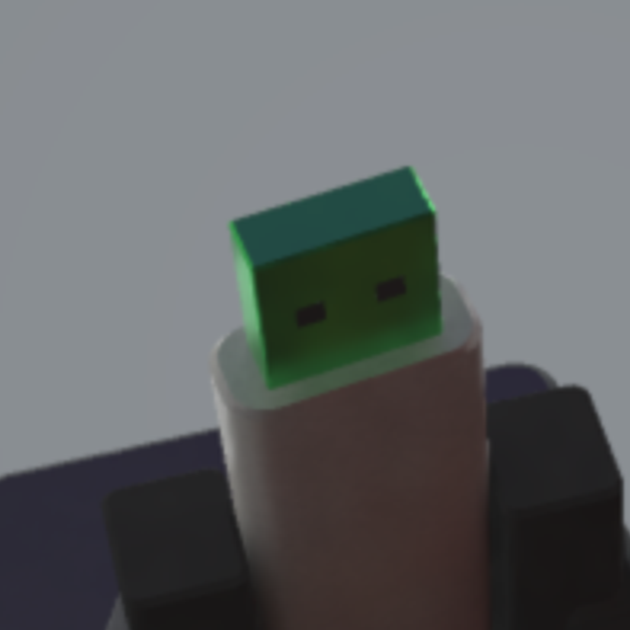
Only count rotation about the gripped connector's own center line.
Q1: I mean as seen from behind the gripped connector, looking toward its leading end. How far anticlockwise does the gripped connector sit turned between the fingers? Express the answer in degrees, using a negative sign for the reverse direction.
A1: -6.8

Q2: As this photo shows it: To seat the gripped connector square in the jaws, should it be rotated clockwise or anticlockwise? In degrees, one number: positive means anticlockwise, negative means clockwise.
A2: -6.8

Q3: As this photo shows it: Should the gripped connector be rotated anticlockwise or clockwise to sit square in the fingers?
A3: clockwise

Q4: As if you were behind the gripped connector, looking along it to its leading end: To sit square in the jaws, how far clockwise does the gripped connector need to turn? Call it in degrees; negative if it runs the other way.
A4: -6.8
